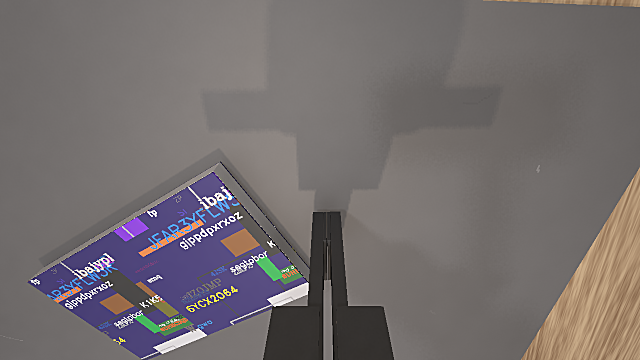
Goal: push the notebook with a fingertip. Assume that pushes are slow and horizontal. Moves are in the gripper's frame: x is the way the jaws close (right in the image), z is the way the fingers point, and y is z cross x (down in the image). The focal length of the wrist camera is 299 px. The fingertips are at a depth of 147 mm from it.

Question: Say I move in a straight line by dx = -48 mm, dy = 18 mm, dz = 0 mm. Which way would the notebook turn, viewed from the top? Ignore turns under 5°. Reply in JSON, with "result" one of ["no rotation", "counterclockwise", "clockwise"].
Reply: {"result": "no rotation"}
